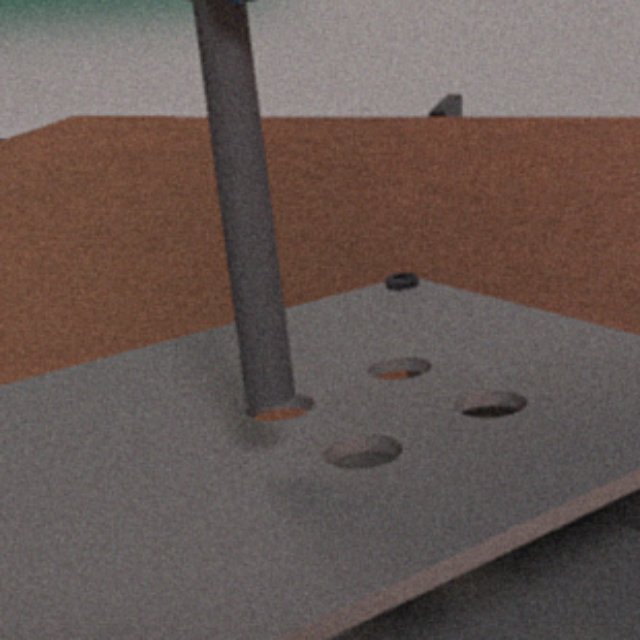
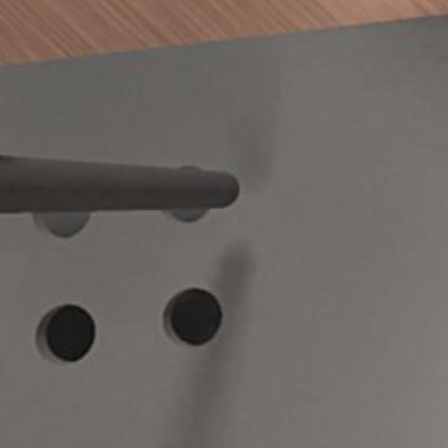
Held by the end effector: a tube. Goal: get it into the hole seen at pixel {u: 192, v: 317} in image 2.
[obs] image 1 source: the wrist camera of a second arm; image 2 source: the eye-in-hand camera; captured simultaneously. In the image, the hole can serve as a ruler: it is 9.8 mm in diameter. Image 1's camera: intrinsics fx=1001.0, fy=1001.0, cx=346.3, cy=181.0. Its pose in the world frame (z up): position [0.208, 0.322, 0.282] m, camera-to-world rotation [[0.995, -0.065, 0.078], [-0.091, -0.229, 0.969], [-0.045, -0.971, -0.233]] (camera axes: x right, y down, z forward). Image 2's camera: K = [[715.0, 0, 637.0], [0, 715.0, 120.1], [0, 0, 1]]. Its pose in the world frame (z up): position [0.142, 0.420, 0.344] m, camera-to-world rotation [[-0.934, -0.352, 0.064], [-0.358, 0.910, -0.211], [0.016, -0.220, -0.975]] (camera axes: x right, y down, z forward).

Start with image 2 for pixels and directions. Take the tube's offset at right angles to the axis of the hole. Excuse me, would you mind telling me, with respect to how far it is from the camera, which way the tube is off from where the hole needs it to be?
Too near the camera
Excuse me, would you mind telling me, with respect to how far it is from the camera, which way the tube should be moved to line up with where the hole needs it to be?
Farther from the camera
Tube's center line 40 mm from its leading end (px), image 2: (6, 184)
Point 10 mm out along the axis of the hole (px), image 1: (272, 338)
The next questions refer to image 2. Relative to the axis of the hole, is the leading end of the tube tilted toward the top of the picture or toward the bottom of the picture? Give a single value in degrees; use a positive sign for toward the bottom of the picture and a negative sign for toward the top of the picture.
-1
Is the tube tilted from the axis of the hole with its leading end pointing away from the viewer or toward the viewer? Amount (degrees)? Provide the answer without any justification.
0°
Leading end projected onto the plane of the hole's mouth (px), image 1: (280, 478)
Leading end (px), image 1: (270, 397)
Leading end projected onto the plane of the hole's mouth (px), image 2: (253, 191)
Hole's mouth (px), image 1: (280, 407)
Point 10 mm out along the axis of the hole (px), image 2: (153, 327)
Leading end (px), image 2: (220, 190)
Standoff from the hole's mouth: 10 mm
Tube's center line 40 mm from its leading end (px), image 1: (225, 50)
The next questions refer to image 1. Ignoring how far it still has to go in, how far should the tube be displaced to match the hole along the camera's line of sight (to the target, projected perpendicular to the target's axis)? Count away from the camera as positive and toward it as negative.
+23 mm
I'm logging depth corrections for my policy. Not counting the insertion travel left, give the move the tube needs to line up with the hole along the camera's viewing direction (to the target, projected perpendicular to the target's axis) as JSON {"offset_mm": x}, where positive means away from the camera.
{"offset_mm": 23}
